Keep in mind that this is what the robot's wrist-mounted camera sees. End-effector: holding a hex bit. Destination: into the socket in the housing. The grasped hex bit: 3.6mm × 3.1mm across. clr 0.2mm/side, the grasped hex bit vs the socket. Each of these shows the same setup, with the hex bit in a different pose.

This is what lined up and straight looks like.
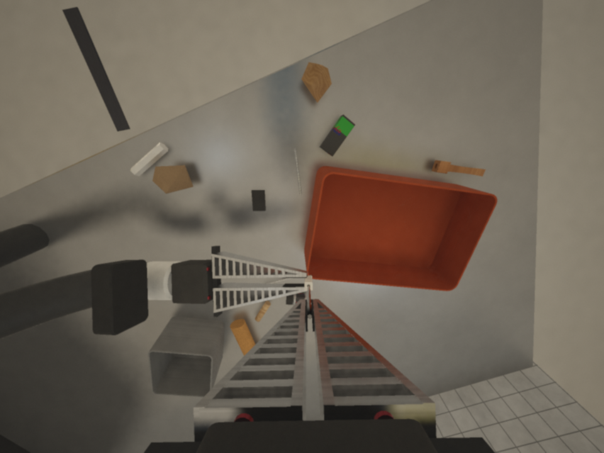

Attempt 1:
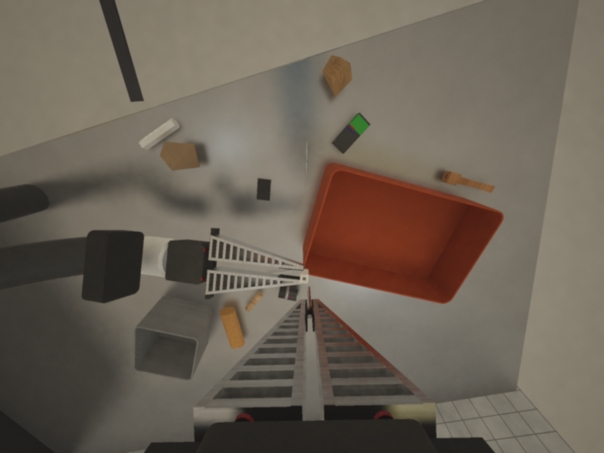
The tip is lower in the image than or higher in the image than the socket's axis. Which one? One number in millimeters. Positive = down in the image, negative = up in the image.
8.5
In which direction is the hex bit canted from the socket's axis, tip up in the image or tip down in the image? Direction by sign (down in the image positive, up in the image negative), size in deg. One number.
0
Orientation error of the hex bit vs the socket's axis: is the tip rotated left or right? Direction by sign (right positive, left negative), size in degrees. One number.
0
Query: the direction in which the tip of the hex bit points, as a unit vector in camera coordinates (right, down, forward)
[0.02, 0.01, 1.00]

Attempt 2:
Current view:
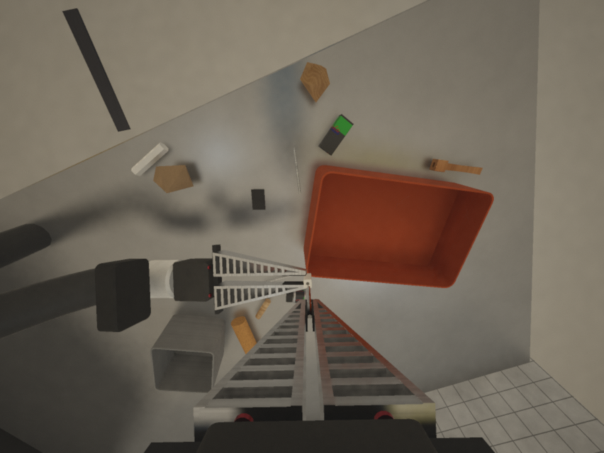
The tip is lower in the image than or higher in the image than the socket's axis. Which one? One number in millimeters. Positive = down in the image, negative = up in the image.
0.7
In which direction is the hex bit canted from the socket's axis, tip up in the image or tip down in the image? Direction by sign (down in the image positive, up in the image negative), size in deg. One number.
0
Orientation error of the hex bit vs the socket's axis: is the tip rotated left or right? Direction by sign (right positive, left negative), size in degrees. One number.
0
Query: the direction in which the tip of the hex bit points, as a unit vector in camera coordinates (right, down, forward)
[0.02, 0.00, 1.00]

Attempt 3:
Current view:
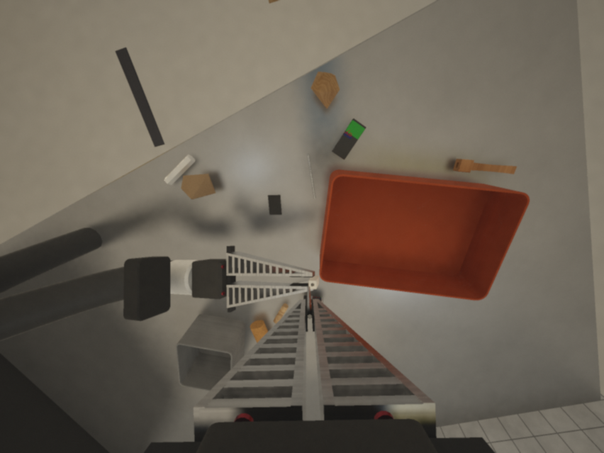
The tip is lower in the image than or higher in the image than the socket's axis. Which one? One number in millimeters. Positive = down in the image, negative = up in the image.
0.7
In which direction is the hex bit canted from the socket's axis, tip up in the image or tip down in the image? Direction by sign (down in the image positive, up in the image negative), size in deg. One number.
-2
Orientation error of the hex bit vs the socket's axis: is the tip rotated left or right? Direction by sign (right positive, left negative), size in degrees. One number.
-8
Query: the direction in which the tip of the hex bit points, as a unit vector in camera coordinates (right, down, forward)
[0.02, 0.01, 1.00]

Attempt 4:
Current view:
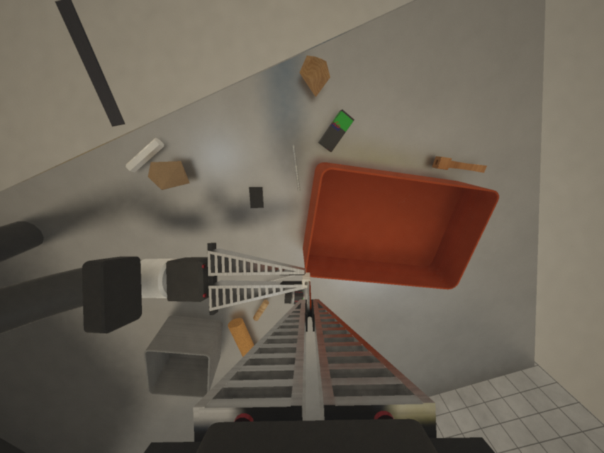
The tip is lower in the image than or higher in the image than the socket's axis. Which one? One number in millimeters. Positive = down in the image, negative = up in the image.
-1.2
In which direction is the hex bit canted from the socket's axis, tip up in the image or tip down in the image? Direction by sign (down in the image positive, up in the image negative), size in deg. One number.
-6
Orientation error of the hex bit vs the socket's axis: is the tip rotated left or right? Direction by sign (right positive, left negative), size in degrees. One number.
0
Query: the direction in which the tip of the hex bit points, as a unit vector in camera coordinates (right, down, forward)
[0.02, -0.09, 1.00]

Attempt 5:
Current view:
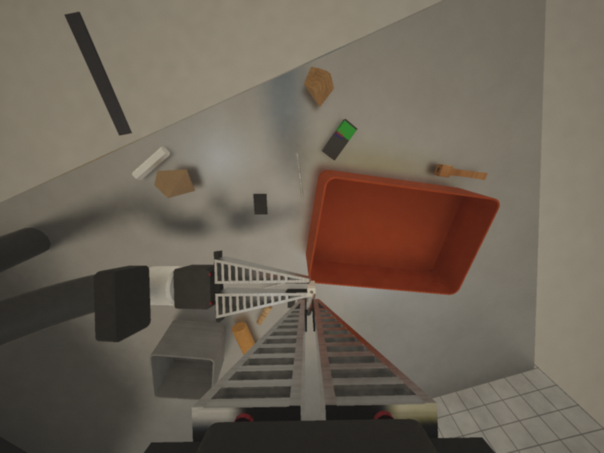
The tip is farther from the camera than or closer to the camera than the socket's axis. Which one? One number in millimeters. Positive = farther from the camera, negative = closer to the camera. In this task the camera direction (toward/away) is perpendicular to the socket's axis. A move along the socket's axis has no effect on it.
1.2
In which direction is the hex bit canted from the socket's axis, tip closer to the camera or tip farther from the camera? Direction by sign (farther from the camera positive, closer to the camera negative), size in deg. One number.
8
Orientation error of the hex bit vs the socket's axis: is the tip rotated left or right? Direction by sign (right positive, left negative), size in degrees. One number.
4
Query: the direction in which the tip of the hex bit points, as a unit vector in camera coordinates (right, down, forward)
[0.11, 0.13, 0.98]

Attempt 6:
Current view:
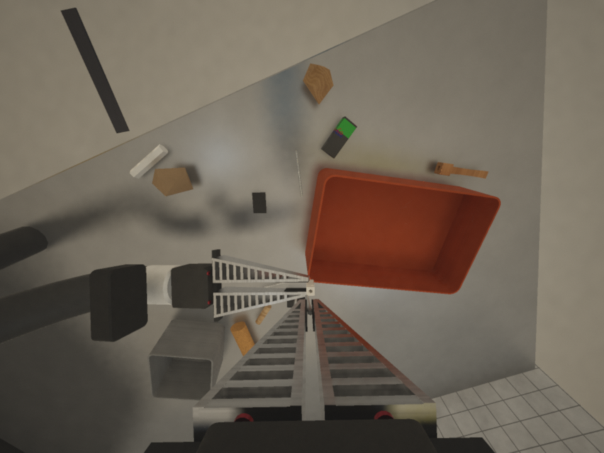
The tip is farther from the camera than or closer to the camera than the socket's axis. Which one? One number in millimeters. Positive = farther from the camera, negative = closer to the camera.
4.0
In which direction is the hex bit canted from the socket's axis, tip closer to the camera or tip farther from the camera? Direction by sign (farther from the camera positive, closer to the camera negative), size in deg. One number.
9
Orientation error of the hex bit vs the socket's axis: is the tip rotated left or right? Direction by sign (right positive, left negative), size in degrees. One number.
-2
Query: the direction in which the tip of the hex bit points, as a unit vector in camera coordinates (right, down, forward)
[-0.01, 0.16, 0.99]

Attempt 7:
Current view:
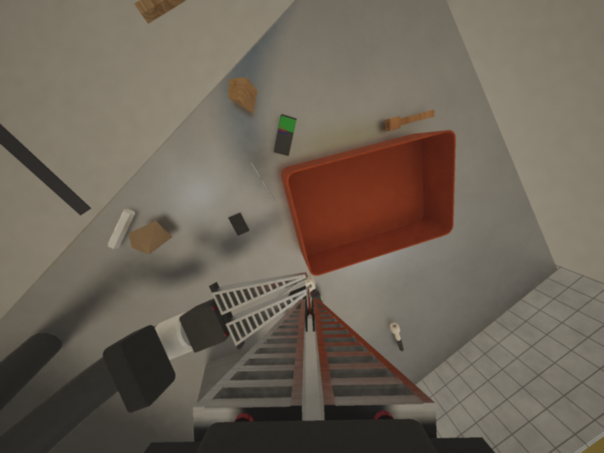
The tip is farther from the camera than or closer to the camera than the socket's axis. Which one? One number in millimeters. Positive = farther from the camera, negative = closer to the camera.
-1.0
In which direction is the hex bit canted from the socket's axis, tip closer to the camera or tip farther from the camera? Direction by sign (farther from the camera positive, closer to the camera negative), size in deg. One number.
0
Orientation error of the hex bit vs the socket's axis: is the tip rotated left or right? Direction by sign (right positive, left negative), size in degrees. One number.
-1
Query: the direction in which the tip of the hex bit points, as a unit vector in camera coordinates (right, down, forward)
[0.01, 0.00, 1.00]
